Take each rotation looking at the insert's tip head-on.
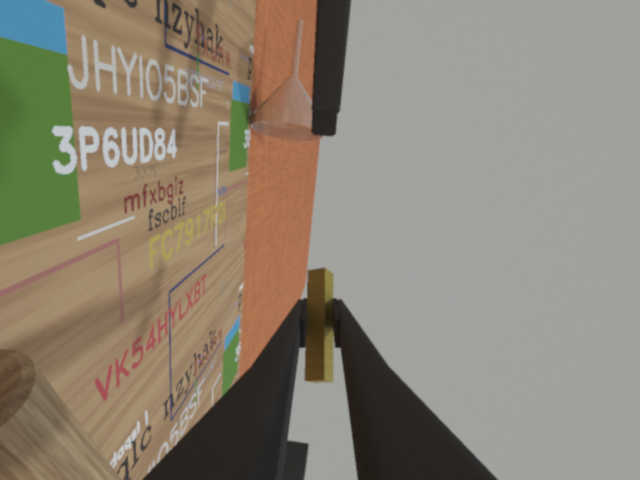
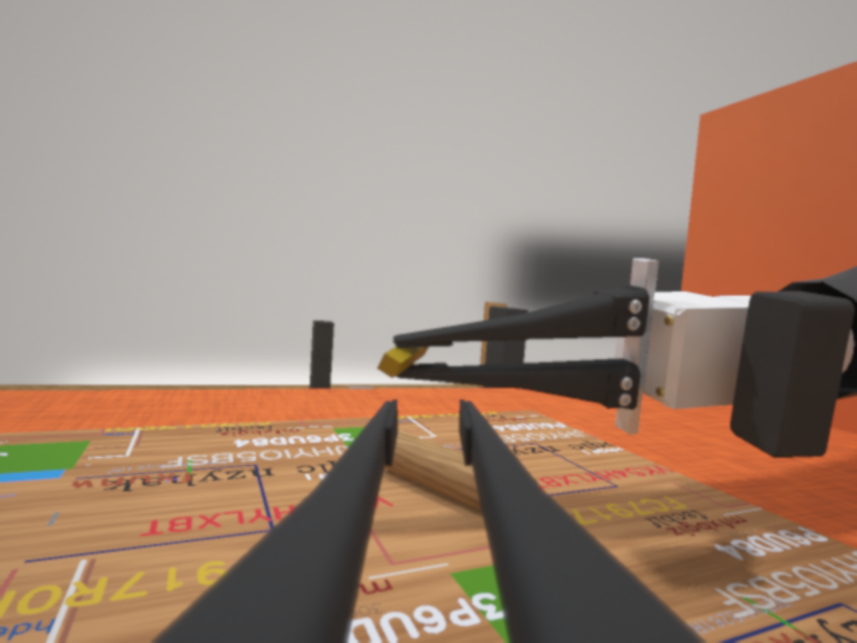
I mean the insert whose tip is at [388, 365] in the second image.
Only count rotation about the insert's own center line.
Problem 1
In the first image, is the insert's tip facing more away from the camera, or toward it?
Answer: Away

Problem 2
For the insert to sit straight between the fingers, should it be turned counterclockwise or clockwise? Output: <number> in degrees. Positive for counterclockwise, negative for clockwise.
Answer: 26

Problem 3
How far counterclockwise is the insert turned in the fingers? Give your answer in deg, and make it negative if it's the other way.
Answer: -26

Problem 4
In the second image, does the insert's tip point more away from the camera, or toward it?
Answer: Toward
